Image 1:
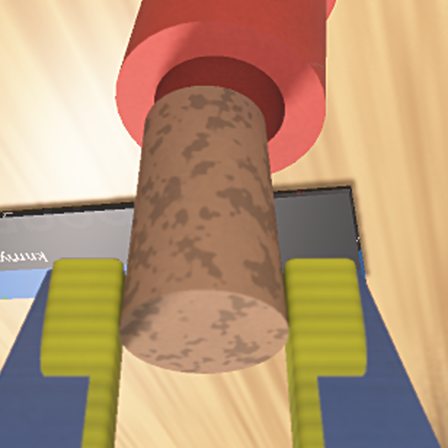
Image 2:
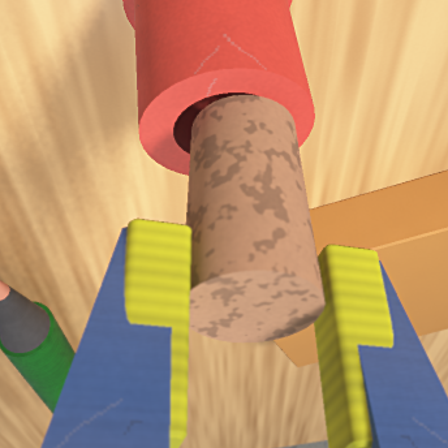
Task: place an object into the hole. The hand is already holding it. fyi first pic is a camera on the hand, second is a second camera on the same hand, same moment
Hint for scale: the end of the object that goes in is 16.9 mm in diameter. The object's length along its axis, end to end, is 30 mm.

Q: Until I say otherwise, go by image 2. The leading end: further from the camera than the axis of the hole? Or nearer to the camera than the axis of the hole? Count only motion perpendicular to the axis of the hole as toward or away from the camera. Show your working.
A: Image 2: leading end at [243, 131], hole at [228, 128]
Image 1: leading end at [204, 129], hole at [219, 108]
Let g be the gap along the axis, d the offset away from image 2's camera, and s the offset to the right in image 2
s ≈ 2.3 mm
In image 2 it looks 0.9 mm out along the axis: 0.8 g + 0.61 d - 0.01 s = 0.9
In image 1 it looks 3.1 mm out along the axis: 0.67 g - 0.66 d + 0.35 s = 3.1
Solving: g = 2.1 mm, d = -1.3 mm
=> nearer
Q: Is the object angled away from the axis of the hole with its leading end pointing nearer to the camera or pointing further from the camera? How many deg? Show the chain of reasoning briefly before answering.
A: If it were straight, the object would be seen about 53° from end-on
It's seen about 48° from end-on
Its rear end leans 53 - 48 = 5° nearer to the camera, so its leading end points further from the camera
=> further, 5°
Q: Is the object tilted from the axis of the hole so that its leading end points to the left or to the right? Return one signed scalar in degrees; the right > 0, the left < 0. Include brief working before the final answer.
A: Leading end at [243, 131]
20 mm back along its center line: [249, 242]
If it were straight, that would be at [262, 248]
The difference has a component of 12.2 px to the left
At about 7.44 px/mm, that's 12.2 / 7.44 = 1.6 mm
Its rear end leans asin(1.6 / 20) = 5° that way, so its leading end points to the right
=> +5
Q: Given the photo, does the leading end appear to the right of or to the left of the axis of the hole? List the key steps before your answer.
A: Leading end at [243, 131], hole at [228, 128]
Gap along the axis ≈ 2.1 mm
Pushed straight in, it lands at [242, 121]
Its miss has a component of 14.6 px to the right
Scale that way ≈ 6.38 px/mm
Offset = 14.6 / 6.38 = 2.3 mm
=> right
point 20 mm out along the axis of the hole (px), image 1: [200, 225]
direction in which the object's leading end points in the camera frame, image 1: [0.00, -0.73, 0.69]
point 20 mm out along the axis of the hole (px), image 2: [244, 242]
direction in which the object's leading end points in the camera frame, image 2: [-0.06, -0.70, 0.72]
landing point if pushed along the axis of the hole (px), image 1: [206, 118]
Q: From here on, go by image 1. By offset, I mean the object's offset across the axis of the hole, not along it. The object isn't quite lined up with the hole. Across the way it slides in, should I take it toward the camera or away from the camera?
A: toward
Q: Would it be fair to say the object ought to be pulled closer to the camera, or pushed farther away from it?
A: pulled
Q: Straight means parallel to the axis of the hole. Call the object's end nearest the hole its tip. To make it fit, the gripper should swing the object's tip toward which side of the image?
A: Right
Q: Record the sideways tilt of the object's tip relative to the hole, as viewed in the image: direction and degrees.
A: Left, 7°
